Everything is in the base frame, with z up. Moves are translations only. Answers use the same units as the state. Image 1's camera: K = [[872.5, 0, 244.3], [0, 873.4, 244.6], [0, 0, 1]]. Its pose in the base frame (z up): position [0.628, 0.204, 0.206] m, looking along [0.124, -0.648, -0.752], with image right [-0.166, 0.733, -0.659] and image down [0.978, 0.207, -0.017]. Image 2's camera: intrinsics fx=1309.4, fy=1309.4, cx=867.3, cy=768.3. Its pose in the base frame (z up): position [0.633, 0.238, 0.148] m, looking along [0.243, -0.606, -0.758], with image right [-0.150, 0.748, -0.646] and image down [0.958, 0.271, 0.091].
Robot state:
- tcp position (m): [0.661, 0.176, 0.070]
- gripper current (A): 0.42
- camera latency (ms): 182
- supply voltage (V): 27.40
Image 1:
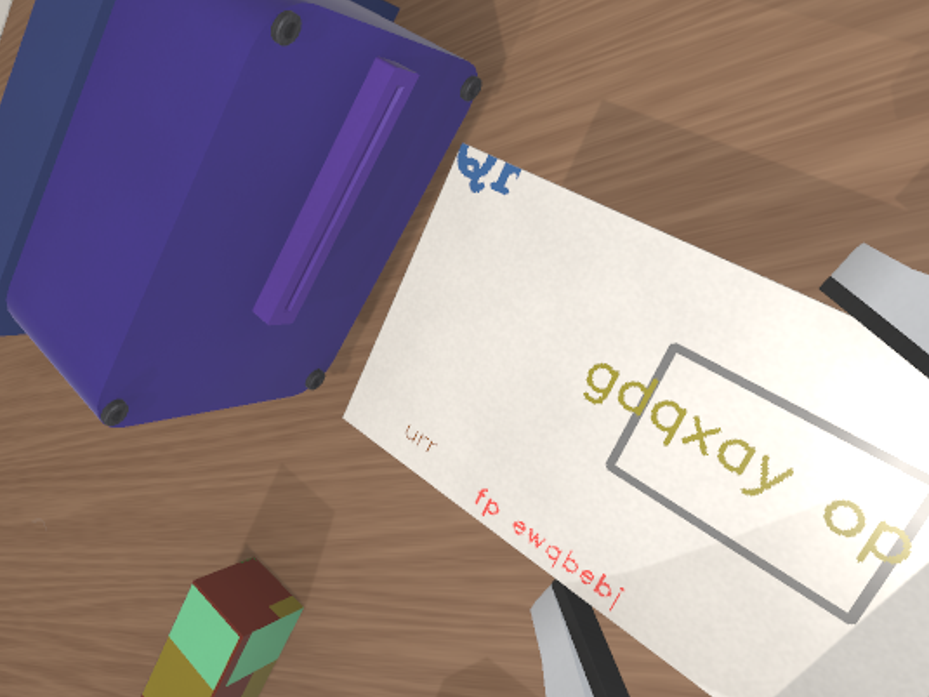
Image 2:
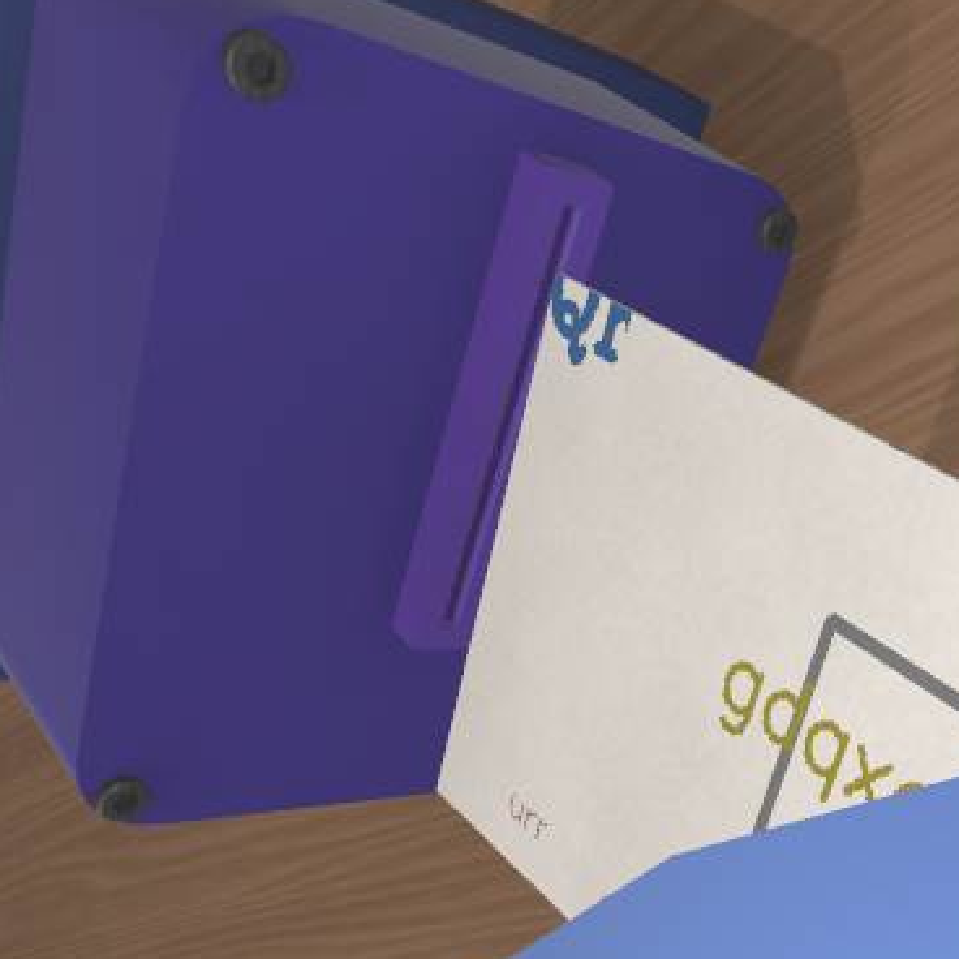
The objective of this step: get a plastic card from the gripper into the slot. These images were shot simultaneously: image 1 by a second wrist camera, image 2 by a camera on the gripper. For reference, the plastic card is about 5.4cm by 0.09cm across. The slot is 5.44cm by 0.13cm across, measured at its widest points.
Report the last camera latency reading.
182 ms
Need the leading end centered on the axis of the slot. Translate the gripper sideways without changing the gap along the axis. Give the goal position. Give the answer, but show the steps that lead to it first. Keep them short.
Now at [0.661, 0.176, 0.070]
Move by [0.000, 0.000, -0.021]
x: 0.661 + 0.000 = 0.661
y: 0.176 + 0.000 = 0.176
z: 0.070 - 0.021 = 0.049
Answer: [0.661, 0.176, 0.049]
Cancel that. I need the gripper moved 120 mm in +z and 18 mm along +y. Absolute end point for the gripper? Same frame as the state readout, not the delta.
[0.661, 0.194, 0.190]
